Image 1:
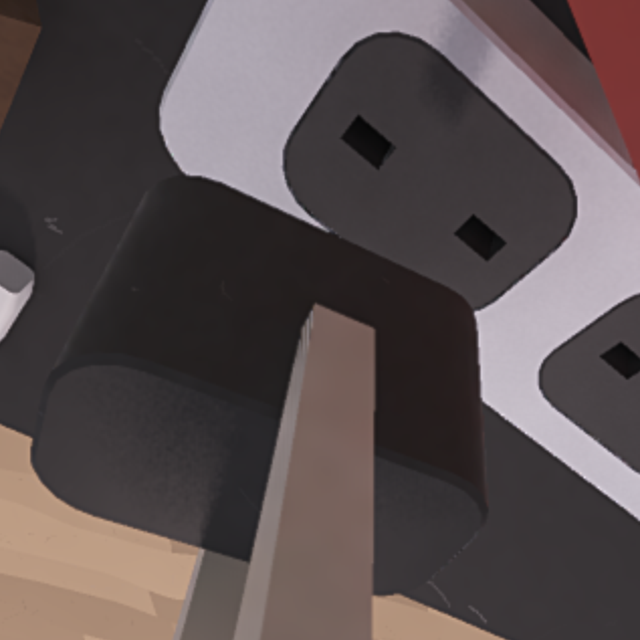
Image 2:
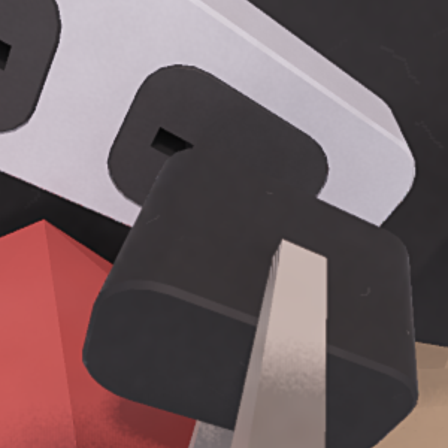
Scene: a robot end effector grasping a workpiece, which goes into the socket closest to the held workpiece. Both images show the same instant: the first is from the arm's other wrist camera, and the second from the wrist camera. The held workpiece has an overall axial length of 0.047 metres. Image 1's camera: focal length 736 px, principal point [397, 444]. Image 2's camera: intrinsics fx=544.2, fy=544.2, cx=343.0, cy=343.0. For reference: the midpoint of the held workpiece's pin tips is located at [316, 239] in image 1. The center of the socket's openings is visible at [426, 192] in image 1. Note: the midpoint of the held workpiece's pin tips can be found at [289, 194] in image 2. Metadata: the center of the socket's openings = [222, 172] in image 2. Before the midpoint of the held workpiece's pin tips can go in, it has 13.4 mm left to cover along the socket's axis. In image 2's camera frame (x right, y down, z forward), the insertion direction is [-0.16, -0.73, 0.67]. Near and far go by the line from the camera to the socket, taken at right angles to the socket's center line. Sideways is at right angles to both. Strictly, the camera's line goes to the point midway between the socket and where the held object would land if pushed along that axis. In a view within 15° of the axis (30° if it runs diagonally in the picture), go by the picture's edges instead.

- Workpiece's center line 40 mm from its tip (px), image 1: [275, 446]
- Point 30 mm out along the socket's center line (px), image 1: [377, 311]
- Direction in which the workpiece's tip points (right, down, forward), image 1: [0.04, -0.74, 0.67]
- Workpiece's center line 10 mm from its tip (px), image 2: [284, 225]
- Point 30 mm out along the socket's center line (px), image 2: [223, 262]
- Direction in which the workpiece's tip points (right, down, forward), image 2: [0.04, -0.74, 0.67]
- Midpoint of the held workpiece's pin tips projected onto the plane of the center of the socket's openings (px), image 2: [284, 159]
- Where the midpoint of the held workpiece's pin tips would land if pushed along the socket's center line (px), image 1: [342, 192]
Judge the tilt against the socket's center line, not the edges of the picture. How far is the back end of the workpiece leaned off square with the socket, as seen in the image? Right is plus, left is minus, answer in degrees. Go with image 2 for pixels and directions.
-11.0°
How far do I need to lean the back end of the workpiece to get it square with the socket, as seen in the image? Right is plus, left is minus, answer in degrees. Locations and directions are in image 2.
11.0°
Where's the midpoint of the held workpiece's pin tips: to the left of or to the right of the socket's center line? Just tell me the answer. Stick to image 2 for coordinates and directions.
Right
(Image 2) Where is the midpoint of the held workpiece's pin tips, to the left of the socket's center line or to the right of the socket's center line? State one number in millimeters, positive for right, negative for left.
13
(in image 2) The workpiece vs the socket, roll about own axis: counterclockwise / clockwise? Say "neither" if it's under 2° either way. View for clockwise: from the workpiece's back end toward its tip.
Counterclockwise
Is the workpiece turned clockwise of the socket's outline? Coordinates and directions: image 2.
No.
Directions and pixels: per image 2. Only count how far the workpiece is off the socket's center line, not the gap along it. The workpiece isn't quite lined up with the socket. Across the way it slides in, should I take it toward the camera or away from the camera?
away
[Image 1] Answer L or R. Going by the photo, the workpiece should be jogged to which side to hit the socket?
R
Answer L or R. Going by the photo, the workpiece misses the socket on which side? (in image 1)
L
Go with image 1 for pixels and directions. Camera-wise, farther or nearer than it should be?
Farther
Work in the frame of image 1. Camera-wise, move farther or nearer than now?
Nearer
